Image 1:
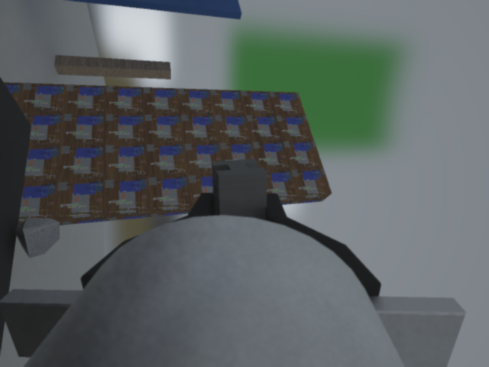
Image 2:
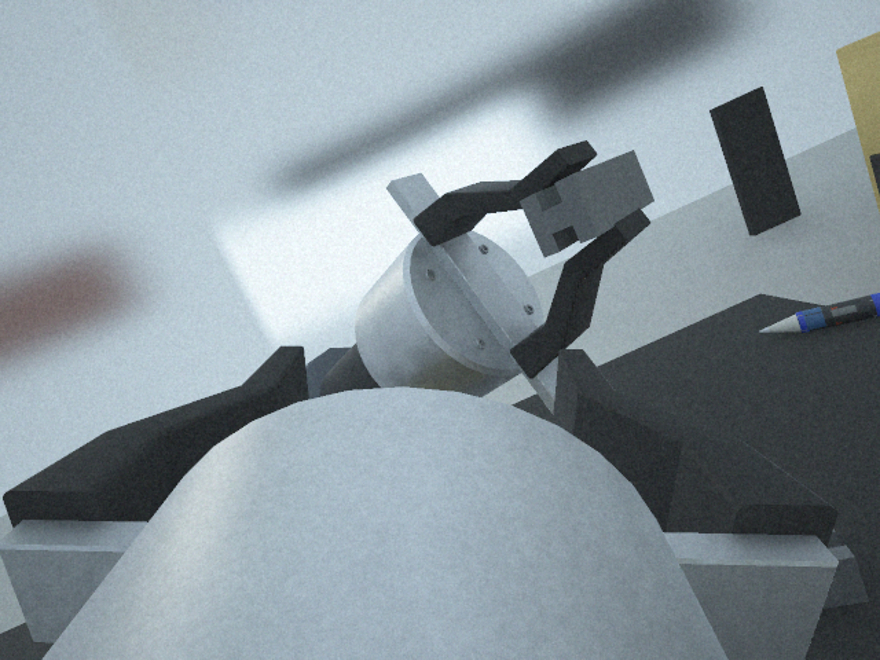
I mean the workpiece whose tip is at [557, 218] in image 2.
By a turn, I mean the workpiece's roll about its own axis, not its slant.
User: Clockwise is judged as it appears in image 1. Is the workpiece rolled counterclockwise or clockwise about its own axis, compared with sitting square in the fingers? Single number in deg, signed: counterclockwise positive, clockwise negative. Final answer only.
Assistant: 15
